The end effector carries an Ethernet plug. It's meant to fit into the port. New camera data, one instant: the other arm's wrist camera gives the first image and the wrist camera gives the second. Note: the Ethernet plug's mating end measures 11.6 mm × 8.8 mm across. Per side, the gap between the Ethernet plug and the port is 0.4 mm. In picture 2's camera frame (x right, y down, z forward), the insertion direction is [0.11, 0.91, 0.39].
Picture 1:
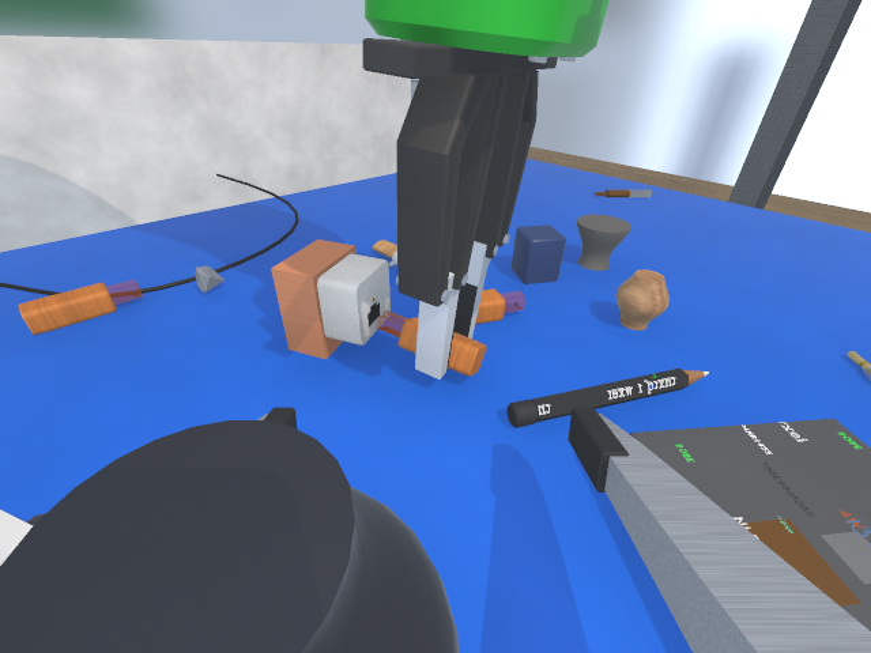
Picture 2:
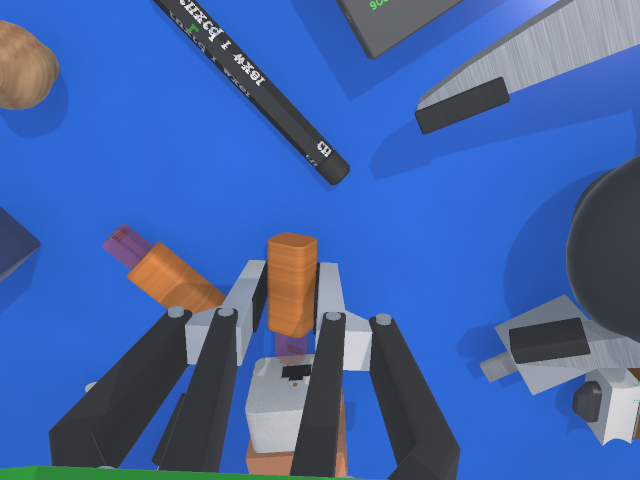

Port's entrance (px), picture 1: (374, 314)
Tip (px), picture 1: (382, 320)
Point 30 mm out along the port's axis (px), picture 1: (429, 326)
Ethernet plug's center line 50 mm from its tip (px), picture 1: (470, 357)
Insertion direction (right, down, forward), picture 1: [-0.94, -0.21, 0.28]
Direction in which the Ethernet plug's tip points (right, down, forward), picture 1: [-0.88, -0.35, 0.33]
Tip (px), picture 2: (291, 358)
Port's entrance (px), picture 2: (296, 370)
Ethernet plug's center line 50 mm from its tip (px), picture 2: (292, 248)
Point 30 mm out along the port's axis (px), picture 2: (286, 310)
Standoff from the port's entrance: 3 mm
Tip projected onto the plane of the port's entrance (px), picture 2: (292, 364)
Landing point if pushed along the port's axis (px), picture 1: (376, 319)
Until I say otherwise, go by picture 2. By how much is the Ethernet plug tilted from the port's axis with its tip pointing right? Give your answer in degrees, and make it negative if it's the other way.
-9
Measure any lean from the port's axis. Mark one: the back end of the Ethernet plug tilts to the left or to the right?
right
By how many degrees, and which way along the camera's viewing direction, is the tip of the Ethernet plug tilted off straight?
4° toward the camera
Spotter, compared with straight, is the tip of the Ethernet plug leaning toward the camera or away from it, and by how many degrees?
Toward the camera, 4°
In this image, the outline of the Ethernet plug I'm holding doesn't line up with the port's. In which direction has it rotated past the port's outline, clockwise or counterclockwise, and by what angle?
Clockwise, 26°.
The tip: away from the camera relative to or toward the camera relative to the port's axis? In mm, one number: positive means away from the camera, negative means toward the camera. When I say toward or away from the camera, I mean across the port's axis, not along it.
5
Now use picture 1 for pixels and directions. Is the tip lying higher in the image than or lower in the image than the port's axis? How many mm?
Lower, 2 mm
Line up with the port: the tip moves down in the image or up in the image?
Up
